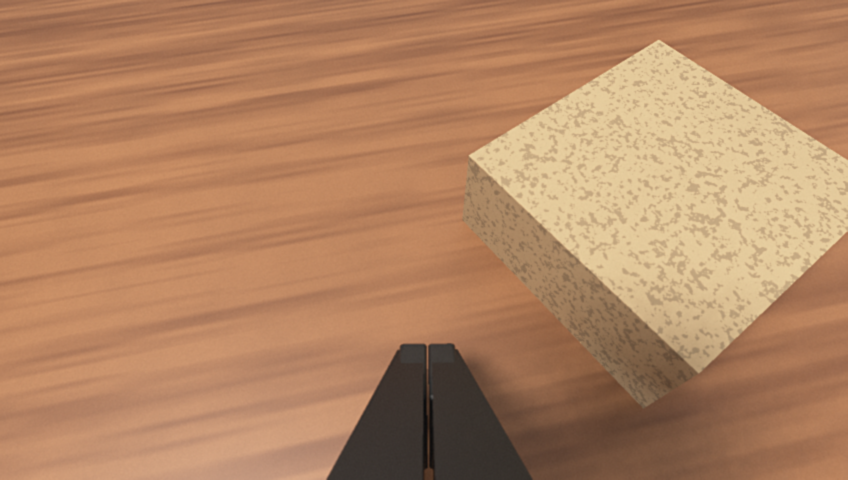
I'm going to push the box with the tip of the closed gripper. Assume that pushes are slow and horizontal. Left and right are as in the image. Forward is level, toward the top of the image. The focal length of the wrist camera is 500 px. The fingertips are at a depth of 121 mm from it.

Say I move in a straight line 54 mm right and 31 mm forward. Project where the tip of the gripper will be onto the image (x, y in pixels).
(626, 262)

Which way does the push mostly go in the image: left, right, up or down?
right

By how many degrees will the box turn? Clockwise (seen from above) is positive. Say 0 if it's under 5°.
-9
